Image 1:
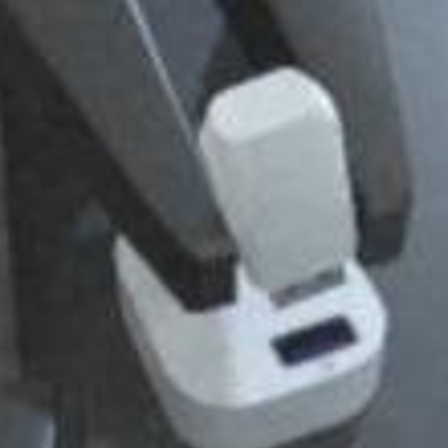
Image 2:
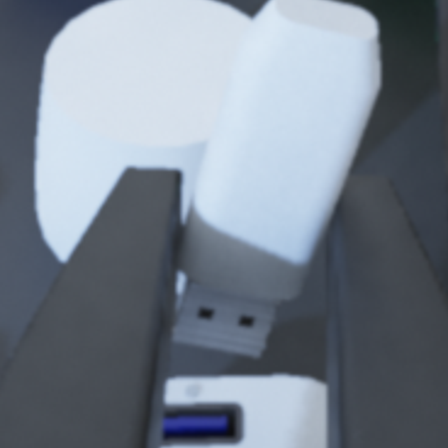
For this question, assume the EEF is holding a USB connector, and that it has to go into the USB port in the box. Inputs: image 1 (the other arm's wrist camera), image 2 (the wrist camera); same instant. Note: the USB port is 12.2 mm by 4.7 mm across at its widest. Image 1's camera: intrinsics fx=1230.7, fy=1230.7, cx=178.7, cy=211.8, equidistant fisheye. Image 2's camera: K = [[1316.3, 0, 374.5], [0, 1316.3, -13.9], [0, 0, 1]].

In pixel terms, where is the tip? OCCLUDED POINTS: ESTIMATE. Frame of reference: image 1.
(306, 285)
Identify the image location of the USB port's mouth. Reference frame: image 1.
(315, 340)
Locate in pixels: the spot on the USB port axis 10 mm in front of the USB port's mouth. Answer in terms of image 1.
(317, 303)
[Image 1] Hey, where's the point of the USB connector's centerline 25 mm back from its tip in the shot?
(287, 207)
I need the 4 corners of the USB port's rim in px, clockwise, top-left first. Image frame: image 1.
(275, 342), (342, 318), (354, 339), (287, 363)
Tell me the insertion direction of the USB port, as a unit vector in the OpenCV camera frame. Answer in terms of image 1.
[0.04, 0.67, 0.74]
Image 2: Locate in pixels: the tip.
(215, 337)
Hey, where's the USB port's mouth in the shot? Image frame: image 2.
(191, 424)
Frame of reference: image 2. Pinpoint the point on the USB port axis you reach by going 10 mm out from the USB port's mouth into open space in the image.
(192, 380)
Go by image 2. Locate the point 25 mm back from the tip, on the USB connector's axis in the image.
(266, 188)
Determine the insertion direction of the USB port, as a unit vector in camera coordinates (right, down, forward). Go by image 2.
[-0.10, 0.79, 0.61]
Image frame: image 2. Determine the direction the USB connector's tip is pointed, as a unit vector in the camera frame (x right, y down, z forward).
[-0.30, 0.85, 0.43]
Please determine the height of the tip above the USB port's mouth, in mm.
17.3
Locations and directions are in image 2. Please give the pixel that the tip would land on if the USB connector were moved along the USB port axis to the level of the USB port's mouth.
(212, 416)
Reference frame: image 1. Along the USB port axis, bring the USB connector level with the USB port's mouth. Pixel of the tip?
(302, 351)
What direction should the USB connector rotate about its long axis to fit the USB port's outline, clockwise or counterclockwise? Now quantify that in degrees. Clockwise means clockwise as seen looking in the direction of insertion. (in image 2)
4° counterclockwise
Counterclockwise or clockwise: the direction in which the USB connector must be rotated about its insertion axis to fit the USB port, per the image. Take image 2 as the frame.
counterclockwise
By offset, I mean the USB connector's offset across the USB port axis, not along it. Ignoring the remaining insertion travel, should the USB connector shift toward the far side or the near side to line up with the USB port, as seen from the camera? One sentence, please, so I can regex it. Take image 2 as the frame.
It should shift toward the near side.
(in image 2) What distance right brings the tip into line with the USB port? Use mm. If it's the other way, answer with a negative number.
-2.8
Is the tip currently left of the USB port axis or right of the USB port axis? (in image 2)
right
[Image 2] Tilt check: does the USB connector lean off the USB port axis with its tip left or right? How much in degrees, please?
13° left
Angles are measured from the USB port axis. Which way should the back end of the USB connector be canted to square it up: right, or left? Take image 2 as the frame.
It should be canted left.
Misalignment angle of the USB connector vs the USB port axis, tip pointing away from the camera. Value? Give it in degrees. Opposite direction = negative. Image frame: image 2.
-9
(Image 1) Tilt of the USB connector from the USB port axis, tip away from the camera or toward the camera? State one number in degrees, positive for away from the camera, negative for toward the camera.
14
